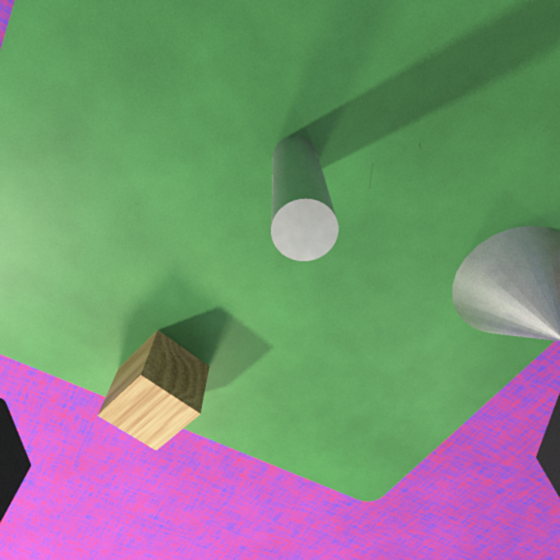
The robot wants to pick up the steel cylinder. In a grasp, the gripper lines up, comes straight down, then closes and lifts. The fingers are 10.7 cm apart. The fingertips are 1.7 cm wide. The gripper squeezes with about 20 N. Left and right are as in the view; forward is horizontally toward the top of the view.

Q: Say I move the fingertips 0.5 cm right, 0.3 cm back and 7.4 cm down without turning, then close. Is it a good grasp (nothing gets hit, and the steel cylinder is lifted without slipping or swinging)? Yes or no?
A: No
